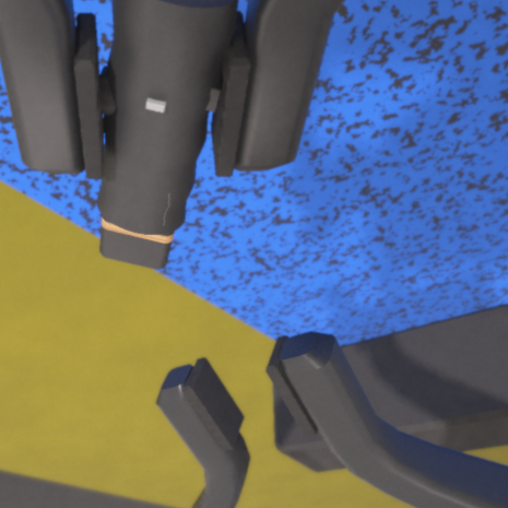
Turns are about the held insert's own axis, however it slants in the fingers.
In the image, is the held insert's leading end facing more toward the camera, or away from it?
Away

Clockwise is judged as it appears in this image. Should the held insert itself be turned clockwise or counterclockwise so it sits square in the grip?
Counterclockwise

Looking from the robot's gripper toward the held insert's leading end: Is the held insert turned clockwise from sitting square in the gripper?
Yes

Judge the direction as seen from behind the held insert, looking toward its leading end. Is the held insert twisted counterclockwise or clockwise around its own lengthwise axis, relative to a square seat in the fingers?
Clockwise

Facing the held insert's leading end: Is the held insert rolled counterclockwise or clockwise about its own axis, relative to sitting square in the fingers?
Counterclockwise
